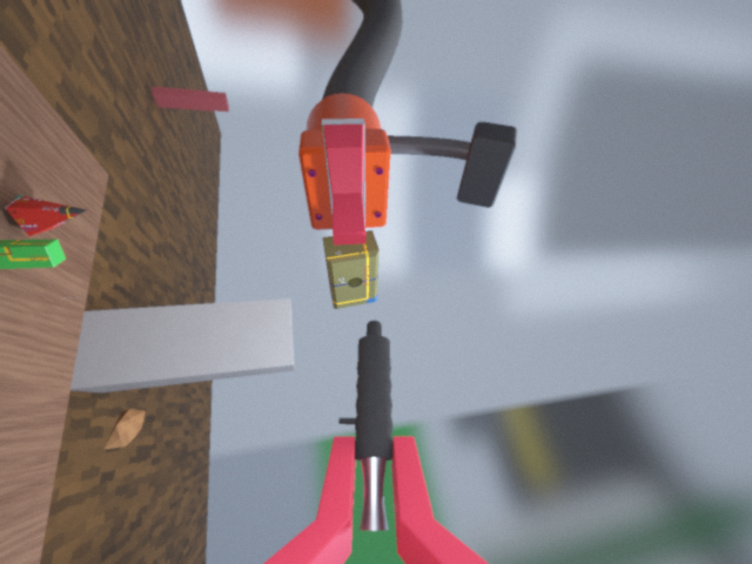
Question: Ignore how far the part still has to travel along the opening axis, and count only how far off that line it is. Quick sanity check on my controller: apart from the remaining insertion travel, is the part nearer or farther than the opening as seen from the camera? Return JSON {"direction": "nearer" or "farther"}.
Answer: {"direction": "nearer"}

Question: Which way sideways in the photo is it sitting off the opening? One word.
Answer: right

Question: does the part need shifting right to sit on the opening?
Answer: no

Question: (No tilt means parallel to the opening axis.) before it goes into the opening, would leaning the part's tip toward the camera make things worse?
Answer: yes

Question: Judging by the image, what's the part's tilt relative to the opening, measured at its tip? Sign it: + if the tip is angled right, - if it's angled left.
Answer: 13.6°
